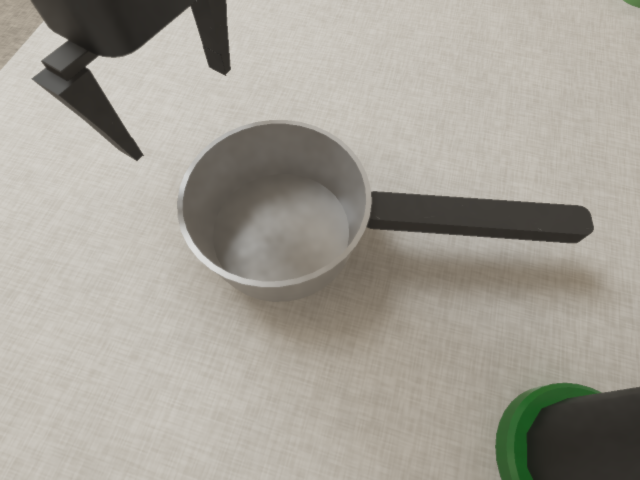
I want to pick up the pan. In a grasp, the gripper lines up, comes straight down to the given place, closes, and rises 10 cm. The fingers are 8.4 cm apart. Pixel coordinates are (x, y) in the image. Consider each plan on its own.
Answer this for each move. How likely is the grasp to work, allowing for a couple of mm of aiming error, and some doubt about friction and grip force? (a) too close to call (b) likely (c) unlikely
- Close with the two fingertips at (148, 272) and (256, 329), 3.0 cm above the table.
c
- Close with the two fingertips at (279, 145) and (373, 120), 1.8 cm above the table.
c
